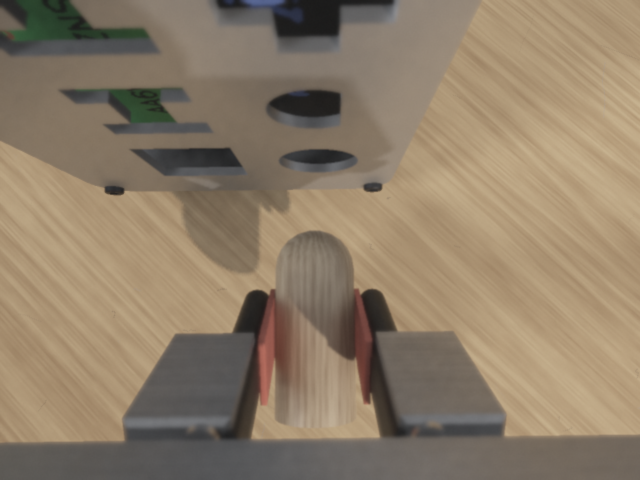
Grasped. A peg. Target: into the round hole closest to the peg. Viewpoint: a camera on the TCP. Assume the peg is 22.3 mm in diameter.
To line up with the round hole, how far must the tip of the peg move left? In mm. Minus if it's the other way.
-1.2
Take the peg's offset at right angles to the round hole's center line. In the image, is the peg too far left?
Yes
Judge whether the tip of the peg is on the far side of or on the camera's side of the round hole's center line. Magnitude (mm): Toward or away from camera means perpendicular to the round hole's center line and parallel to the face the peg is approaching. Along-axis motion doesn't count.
4.7 mm to the far side
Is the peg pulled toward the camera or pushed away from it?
pushed
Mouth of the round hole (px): [318, 161]
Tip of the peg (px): [314, 231]
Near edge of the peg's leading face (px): [314, 230]
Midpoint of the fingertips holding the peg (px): [315, 314]
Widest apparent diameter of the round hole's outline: 79 px
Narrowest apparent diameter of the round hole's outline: 24 px
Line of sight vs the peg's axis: 82°
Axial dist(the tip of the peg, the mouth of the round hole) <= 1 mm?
No
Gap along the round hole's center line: 19.4 mm
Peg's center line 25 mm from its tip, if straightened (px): [315, 319]
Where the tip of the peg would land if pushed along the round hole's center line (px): [314, 166]
